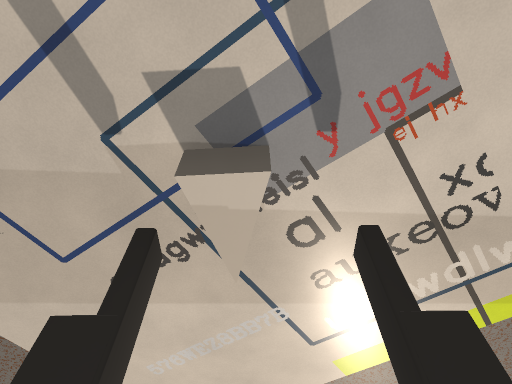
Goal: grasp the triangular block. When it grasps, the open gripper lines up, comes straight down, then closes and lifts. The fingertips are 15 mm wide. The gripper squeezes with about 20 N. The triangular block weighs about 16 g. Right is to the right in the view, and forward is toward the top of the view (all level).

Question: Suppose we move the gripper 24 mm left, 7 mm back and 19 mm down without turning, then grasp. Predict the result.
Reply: It's held firmly, and lifts cleanly.
